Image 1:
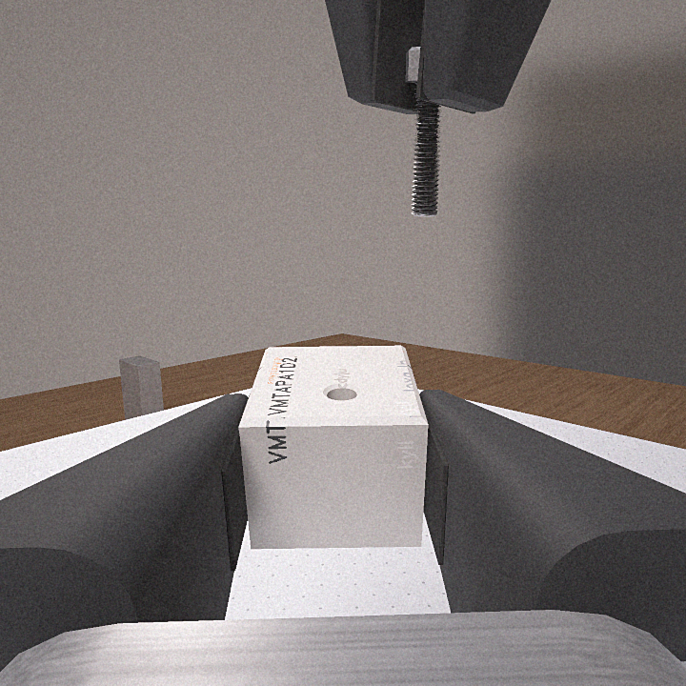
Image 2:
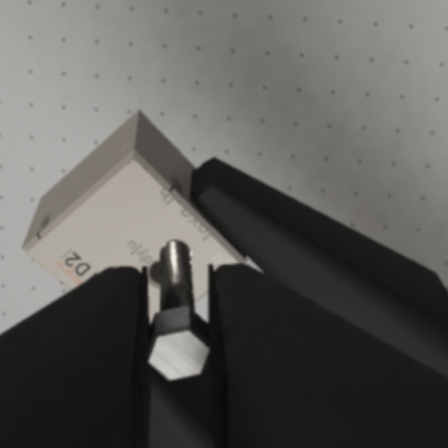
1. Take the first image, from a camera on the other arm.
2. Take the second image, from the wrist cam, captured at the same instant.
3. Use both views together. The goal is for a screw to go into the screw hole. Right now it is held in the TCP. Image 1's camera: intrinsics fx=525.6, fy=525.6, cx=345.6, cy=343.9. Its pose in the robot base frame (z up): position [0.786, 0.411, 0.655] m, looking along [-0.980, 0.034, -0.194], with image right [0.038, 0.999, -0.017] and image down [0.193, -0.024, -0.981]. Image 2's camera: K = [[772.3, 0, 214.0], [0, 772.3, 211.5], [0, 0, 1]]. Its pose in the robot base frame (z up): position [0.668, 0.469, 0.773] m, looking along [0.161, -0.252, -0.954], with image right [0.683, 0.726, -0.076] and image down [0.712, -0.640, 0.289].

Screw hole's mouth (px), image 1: (341, 391)
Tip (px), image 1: (424, 214)
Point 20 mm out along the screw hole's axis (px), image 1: (340, 284)
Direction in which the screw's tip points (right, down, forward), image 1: [0.02, 0.92, 0.40]
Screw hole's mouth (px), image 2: (162, 274)
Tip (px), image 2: (175, 252)
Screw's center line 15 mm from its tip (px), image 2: (177, 304)
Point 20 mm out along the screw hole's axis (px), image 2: (161, 328)
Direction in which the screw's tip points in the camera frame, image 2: [-0.06, -0.44, 0.90]
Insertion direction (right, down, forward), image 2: [-0.05, -0.42, 0.91]
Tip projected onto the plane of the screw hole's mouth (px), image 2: (174, 181)
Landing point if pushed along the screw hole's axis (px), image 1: (417, 361)
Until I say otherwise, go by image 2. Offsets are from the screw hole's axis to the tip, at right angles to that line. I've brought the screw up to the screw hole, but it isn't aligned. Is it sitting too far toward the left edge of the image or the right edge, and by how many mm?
The right edge, 2 mm
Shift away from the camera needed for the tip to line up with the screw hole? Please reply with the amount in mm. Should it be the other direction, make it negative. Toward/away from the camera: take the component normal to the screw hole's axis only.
20
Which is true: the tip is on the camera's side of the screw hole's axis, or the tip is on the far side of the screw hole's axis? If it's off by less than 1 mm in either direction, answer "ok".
Camera's side
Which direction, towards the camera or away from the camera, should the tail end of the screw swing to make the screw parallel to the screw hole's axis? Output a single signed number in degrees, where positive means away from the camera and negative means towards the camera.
-1
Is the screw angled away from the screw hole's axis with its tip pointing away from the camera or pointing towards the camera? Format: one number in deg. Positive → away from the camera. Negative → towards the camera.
-1
